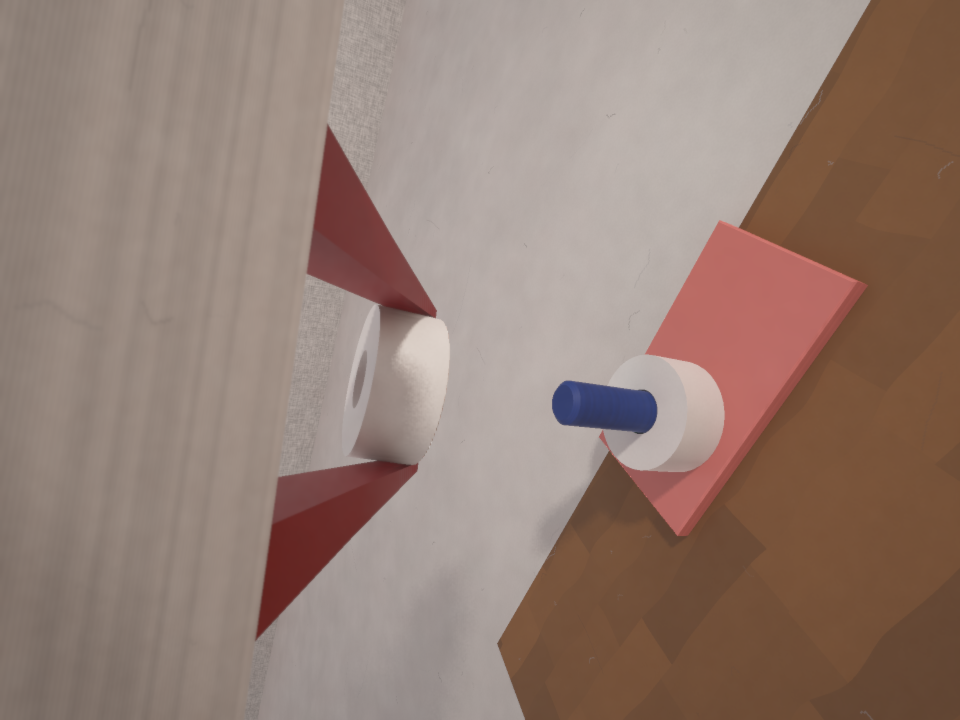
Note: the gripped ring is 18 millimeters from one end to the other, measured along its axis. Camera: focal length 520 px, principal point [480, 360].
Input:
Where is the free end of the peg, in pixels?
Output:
[562, 402]
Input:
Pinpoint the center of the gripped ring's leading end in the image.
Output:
[424, 391]
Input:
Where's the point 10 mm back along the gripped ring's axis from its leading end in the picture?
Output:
[389, 384]
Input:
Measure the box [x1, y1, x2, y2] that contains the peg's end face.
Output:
[551, 384, 573, 419]
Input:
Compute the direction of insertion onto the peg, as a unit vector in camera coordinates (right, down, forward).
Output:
[0.88, 0.13, 0.45]
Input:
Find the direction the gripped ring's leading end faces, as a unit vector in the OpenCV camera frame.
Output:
[0.91, 0.20, 0.35]
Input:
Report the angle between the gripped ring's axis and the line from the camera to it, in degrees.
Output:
75
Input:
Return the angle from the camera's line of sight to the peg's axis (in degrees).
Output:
54
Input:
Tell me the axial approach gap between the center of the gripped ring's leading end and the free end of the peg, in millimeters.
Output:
48.5
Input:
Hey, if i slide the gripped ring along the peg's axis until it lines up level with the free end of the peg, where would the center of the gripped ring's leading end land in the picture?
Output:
[565, 407]
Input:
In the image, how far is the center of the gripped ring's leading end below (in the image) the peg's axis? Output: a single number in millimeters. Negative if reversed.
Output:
+1.4
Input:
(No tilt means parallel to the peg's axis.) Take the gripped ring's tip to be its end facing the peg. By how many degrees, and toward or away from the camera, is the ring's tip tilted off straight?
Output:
6 degrees, toward the camera.
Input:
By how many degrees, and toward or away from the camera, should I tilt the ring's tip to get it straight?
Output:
6 degrees, away from the camera.
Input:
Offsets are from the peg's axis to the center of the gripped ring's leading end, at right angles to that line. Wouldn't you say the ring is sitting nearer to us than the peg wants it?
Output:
Yes
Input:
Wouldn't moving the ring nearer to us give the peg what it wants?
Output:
No
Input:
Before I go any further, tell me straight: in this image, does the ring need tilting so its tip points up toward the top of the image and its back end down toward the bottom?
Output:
Yes
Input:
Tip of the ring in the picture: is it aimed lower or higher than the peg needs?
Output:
lower
